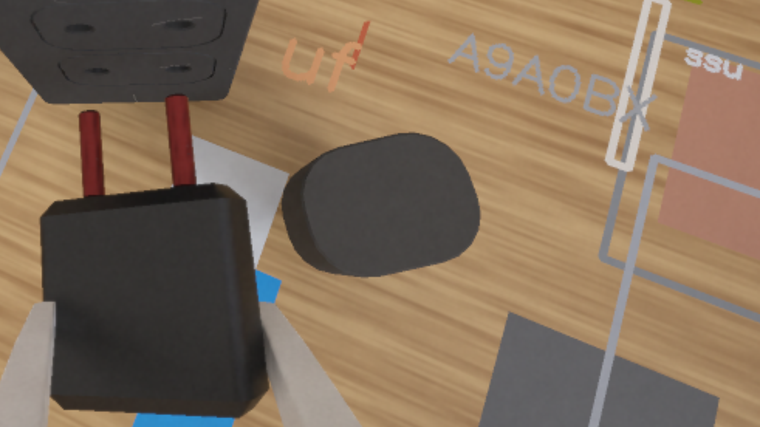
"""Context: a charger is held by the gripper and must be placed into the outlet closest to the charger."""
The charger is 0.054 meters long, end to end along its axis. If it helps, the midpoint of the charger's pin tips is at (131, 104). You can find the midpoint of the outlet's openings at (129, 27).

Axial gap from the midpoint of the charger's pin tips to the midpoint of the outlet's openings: 13 mm
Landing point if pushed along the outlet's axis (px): (130, 38)

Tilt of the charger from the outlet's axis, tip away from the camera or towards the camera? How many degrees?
0°

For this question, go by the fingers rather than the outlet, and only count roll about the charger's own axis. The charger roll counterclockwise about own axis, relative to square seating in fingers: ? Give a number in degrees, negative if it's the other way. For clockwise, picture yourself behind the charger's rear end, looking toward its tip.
+30

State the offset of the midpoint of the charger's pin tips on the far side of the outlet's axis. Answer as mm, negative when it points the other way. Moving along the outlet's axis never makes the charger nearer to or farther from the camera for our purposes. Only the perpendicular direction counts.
+7

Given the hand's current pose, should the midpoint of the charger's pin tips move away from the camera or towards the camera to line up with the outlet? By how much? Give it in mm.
Towards, 7 mm

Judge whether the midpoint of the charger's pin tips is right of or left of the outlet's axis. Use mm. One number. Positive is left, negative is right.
0

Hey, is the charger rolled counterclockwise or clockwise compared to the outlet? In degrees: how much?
Counterclockwise, 23°

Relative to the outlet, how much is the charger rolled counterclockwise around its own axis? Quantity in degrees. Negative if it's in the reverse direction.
+23

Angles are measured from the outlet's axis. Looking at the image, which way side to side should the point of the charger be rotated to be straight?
Right

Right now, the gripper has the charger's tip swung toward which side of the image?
Left
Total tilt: 4°
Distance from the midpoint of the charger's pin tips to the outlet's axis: 7 mm
